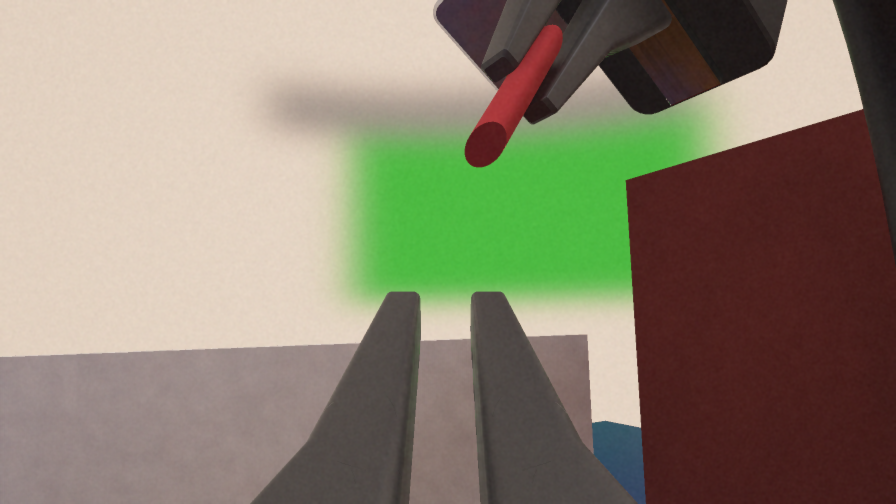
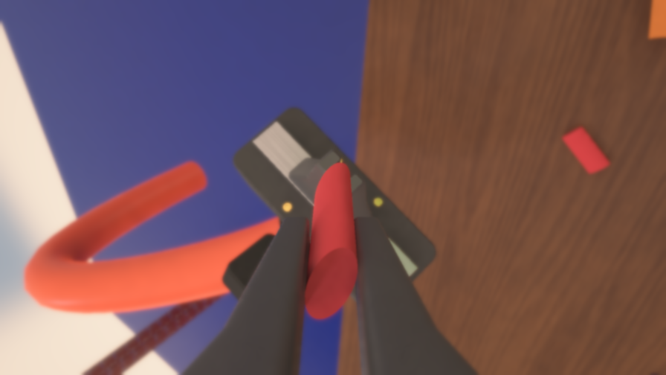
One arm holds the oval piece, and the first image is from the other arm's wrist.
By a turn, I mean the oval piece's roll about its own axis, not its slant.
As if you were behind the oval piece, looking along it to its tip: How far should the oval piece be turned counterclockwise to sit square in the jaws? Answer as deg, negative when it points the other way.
+18.9
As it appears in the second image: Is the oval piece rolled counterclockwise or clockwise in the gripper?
clockwise
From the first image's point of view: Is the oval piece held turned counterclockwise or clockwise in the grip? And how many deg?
counterclockwise, 18.9 degrees
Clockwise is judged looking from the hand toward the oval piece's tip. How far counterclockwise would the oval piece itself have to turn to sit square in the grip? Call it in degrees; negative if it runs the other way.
+18.9
